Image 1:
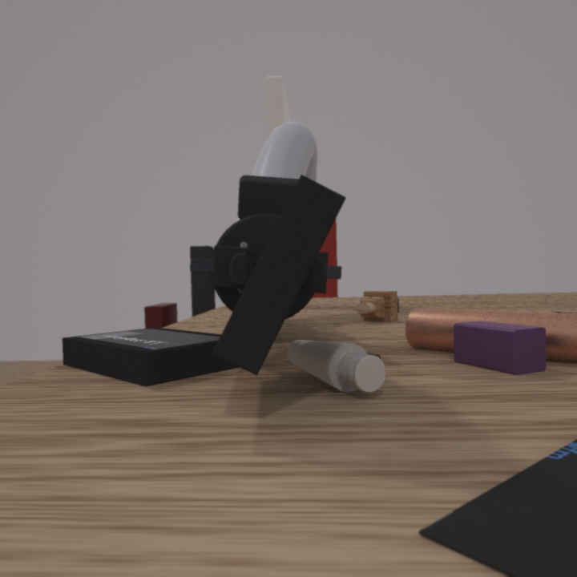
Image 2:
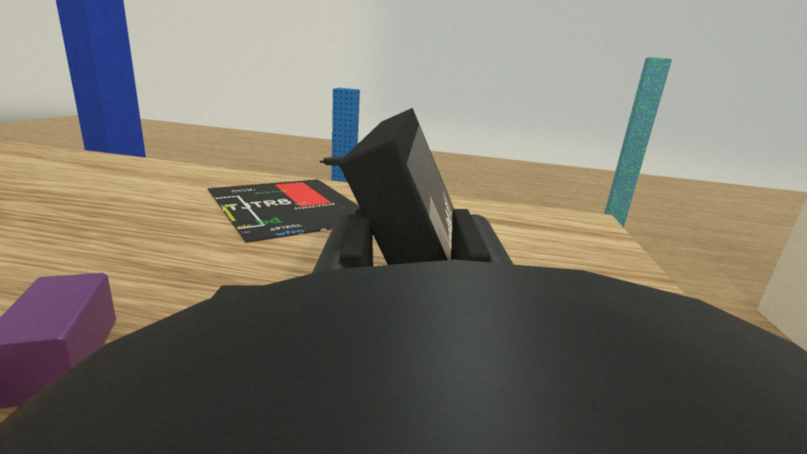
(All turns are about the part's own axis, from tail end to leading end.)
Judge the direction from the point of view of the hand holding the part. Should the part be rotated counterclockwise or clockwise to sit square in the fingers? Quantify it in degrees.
24 degrees clockwise
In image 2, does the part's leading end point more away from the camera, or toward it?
away
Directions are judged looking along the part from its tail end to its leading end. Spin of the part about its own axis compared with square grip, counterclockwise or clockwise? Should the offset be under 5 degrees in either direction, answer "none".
counterclockwise
